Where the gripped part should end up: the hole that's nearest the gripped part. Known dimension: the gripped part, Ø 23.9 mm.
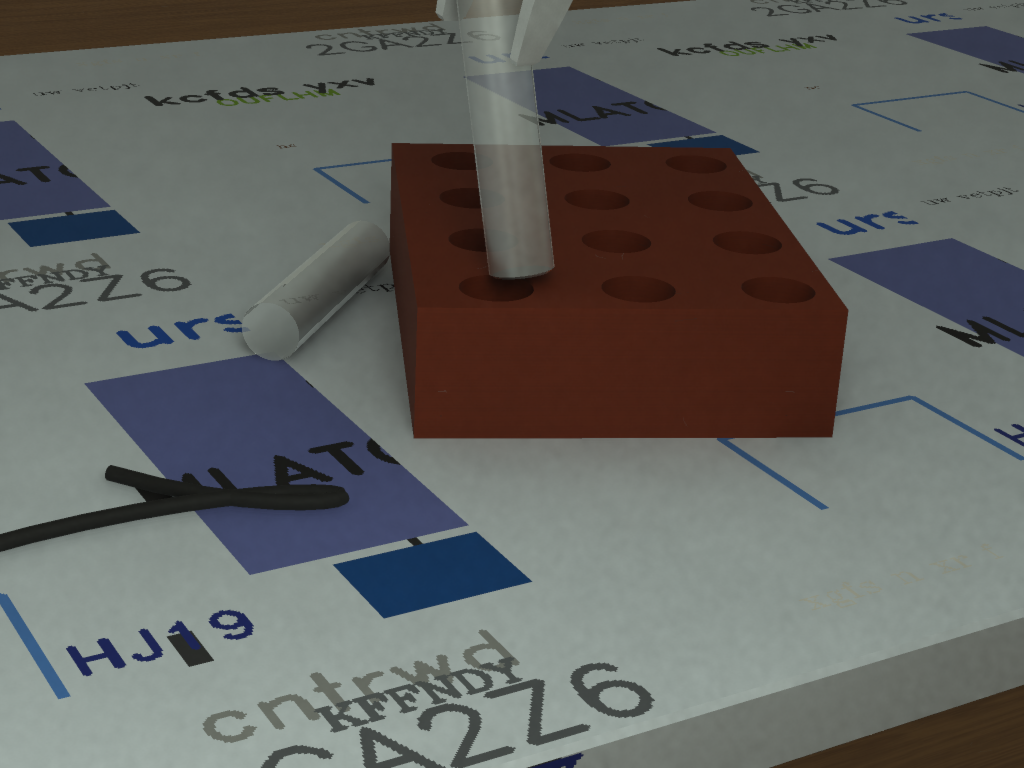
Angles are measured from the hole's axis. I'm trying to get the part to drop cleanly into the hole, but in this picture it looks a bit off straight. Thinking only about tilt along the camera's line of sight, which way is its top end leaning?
Away from the camera

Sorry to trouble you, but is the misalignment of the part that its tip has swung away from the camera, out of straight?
No

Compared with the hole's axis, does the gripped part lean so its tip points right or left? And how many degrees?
Right, 9 degrees

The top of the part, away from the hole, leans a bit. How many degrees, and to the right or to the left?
9° to the left

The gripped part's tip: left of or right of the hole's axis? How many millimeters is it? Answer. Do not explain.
Right, 9.0 mm

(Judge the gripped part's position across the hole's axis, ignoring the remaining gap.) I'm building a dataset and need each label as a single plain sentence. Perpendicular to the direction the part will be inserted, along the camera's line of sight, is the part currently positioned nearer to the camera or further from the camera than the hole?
It is positioned further from the camera.

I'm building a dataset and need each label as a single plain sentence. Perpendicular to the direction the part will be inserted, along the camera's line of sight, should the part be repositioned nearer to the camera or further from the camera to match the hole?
It should be repositioned nearer to the camera.
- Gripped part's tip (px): (522, 272)
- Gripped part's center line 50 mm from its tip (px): (506, 135)
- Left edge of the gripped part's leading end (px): (492, 275)
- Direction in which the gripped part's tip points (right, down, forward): [0.11, 0.96, 0.26]
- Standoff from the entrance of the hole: 3.4 mm
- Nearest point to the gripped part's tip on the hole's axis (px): (496, 279)
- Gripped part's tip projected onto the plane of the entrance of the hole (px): (521, 281)
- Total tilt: 12 degrees
